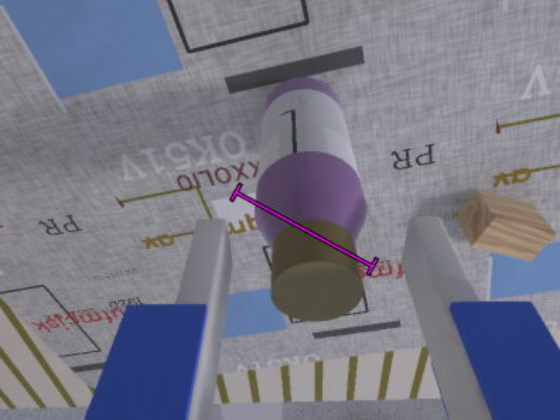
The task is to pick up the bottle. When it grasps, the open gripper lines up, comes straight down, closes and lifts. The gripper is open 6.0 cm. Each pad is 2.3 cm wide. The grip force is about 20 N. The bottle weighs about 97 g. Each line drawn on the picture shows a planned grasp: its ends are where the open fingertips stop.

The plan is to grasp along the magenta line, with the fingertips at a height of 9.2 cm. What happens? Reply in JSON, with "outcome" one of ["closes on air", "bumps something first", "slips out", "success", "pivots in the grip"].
{"outcome": "success"}
